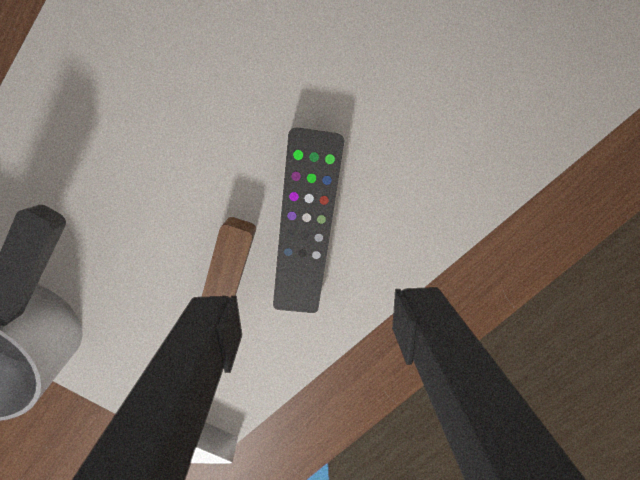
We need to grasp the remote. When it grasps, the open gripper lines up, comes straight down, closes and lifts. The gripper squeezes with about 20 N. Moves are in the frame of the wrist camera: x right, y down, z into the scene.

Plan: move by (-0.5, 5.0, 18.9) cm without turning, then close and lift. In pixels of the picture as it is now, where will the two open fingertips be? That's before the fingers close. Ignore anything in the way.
(286, 319) and (340, 316)

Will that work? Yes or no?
No

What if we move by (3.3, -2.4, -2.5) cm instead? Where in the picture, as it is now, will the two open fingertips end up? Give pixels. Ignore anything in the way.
(341, 246) and (542, 238)

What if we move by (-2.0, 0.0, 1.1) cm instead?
(196, 307) and (334, 302)

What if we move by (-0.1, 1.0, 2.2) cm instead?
(252, 326) and (379, 321)

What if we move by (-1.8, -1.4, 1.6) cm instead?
(206, 271) and (339, 265)

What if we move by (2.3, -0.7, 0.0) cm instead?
(307, 295) and (460, 288)

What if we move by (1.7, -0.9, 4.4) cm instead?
(299, 274) and (407, 269)

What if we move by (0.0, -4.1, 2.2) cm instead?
(254, 203) and (380, 198)

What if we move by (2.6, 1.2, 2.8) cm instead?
(315, 327) and (435, 322)
